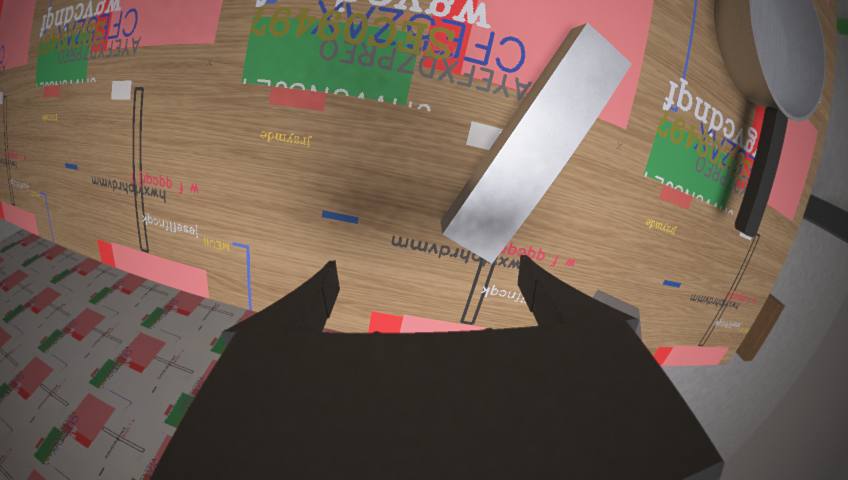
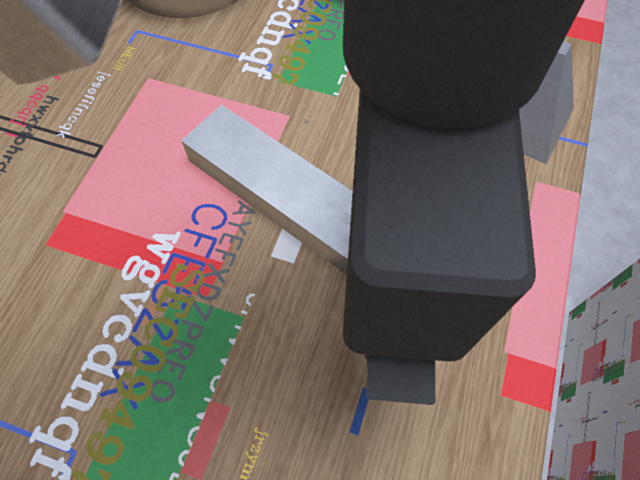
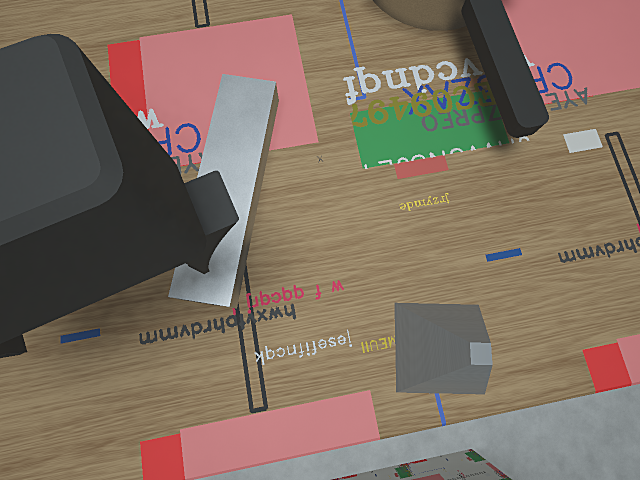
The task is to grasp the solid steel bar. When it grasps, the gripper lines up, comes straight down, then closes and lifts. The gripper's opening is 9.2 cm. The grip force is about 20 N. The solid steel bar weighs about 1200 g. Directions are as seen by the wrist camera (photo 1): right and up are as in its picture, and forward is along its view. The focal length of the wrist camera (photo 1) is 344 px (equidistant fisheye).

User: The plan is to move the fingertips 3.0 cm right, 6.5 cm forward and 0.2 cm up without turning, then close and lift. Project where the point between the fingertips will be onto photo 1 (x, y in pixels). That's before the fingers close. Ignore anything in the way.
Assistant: [471, 260]

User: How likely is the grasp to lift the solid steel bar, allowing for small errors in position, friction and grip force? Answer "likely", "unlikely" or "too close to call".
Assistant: unlikely

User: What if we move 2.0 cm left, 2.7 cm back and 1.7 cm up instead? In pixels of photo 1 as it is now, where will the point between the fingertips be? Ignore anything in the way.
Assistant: [382, 239]

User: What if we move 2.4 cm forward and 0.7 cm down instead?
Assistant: [428, 281]

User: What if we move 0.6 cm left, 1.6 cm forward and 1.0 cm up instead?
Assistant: [417, 251]

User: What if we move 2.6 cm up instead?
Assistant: [428, 221]

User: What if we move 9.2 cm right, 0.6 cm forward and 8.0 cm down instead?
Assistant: [581, 399]

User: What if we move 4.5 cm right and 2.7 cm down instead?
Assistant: [515, 323]

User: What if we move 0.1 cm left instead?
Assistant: [426, 273]
